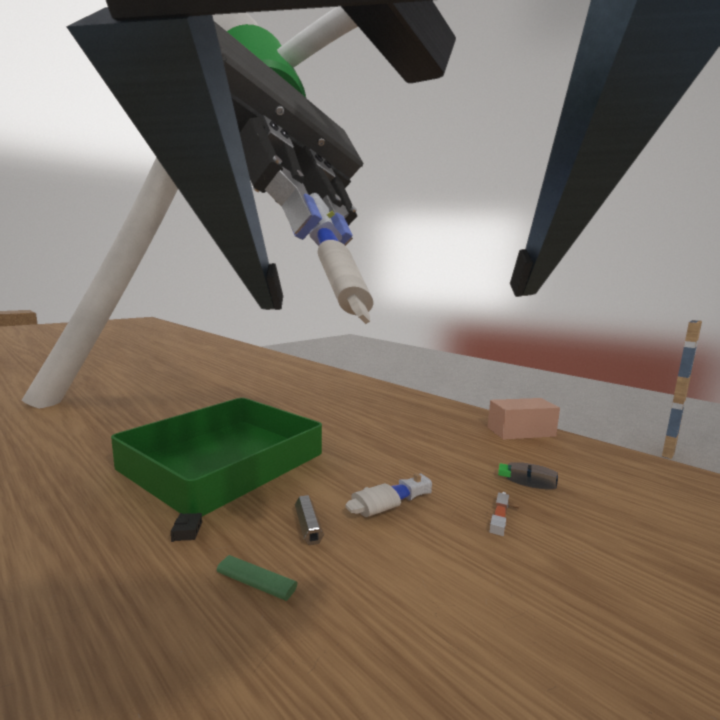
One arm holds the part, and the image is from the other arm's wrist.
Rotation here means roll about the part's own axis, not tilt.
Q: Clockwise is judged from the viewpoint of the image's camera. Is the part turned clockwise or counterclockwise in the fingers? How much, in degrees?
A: 17.6° clockwise
